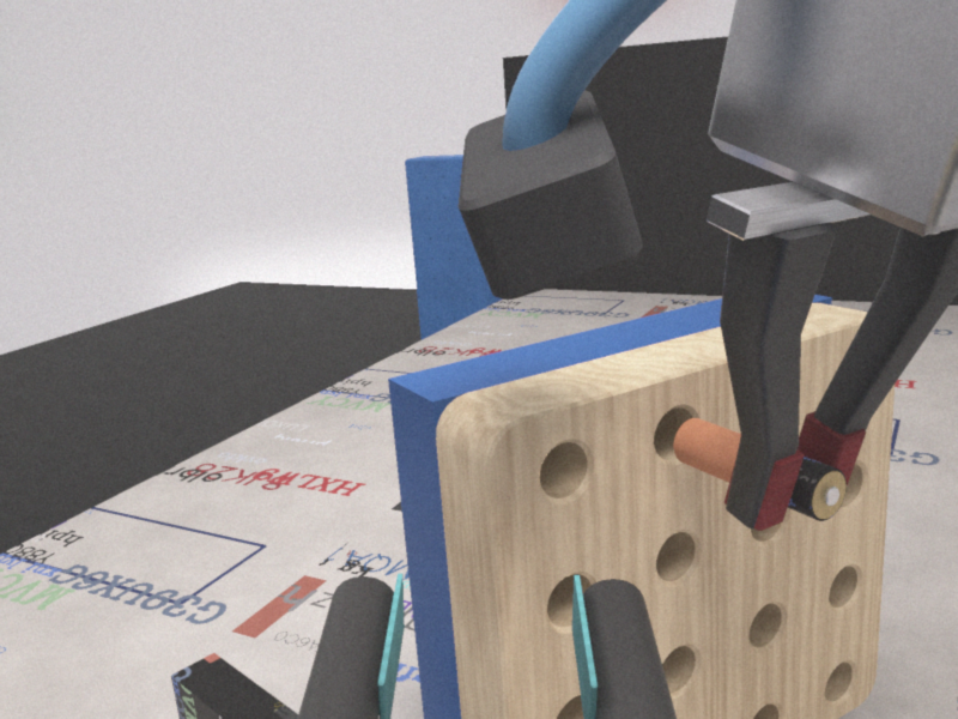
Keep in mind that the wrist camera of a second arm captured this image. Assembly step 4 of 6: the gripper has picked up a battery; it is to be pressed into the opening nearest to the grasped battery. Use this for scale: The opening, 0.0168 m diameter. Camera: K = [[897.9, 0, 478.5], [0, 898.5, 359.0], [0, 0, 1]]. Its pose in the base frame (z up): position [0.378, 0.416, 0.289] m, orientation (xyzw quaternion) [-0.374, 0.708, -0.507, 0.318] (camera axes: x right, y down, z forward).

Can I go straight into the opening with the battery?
Yes. It's lined up and straight, so slide it straight in.

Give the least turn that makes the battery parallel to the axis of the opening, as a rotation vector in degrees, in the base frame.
[0, 0, 0]

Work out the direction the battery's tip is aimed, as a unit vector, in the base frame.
[1.00, 0.00, 0.00]

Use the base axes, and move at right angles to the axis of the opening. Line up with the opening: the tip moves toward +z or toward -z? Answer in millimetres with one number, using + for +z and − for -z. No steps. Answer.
0

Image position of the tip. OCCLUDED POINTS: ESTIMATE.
(690, 440)

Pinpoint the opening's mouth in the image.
(677, 435)

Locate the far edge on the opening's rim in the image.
(695, 442)

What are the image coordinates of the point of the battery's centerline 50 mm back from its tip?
(829, 495)

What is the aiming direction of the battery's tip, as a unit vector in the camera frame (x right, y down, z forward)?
[-0.52, -0.21, 0.83]

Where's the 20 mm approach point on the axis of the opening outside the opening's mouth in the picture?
(726, 454)

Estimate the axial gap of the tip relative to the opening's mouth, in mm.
5 mm

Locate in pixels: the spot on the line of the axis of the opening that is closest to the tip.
(688, 439)

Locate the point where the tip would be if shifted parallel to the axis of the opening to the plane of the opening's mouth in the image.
(679, 436)
